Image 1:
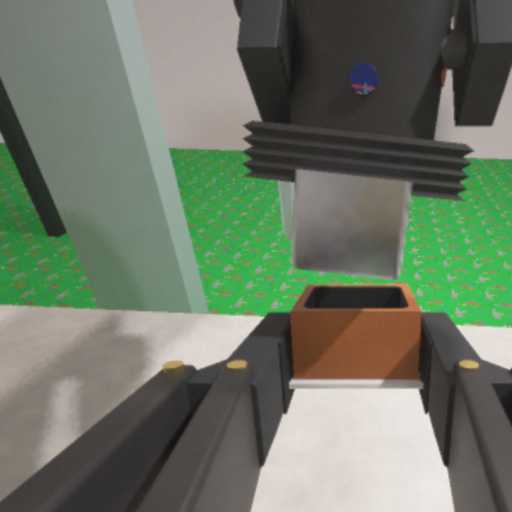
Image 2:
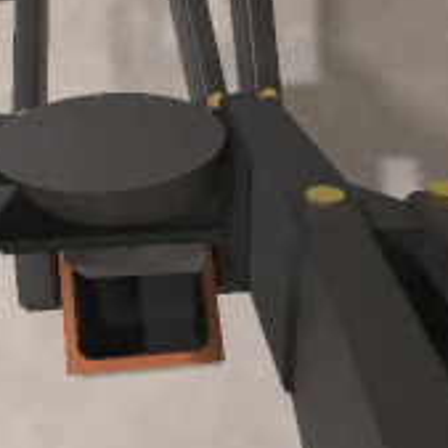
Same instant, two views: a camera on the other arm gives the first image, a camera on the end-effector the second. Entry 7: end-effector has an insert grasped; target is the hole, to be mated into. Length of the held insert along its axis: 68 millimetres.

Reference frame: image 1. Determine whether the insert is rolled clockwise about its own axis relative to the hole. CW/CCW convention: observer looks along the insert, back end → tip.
Yes

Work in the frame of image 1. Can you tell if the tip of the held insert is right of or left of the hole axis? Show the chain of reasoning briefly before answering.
Tip at [349, 265], hole at [356, 296]
Gap along the axis ≈ 13.3 mm
Pushed straight in, it lands at [349, 308]
Its miss has a component of 7.1 px left
Scale that way ≈ 3.02 px/mm
Offset = 7.1 / 3.02 = 2.4 mm
Final answer: Left

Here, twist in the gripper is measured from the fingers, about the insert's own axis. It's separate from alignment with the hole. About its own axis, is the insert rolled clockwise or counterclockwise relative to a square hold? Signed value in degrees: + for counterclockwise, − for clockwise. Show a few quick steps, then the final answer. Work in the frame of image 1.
Across its tip, its midline runs from [302, 260] to [396, 271]
Square in the fingers, that would run from [302, 260] to [396, 271]
So it's rolled about 0°
Final answer: 0

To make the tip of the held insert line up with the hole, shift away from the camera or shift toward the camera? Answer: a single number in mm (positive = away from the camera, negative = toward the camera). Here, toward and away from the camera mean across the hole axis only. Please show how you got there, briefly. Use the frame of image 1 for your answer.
Tip at [349, 265], hole at [356, 296]
Gap along the axis ≈ 13.3 mm
Pushed straight in, it lands at [349, 308]
Its miss has a component of 12.4 px toward the camera
Scale that way ≈ 0.75 px/mm
Offset = 12.4 / 0.75 = 16.5 mm
Final answer: +16.5

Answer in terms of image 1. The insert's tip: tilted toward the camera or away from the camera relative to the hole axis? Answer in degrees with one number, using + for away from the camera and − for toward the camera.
+1

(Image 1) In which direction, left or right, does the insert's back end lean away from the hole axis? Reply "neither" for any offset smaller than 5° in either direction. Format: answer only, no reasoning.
Right

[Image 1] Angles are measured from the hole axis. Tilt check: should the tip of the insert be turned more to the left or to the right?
right
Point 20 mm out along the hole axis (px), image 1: [356, 237]
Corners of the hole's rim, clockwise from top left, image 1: [315, 286], [399, 286], [407, 308], [303, 308]
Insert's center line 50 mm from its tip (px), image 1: [367, 75]
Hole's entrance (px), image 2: [138, 288]
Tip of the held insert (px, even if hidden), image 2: [140, 215]
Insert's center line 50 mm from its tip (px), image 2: [116, 167]
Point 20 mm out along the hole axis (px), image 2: [139, 280]
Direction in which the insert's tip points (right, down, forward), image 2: [0.12, 0.29, 0.95]
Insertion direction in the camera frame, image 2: [0.01, 0.29, 0.96]
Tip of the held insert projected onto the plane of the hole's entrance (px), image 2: [139, 224]

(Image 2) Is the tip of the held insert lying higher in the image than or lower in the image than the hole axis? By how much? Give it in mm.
Higher, 16.6 mm

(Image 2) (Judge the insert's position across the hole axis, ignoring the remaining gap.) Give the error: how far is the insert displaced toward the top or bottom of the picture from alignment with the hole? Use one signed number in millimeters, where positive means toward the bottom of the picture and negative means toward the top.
-16.6 mm

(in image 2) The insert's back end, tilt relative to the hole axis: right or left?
Left

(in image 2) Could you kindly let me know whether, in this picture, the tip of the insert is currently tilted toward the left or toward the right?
The tip is tilted toward the right.
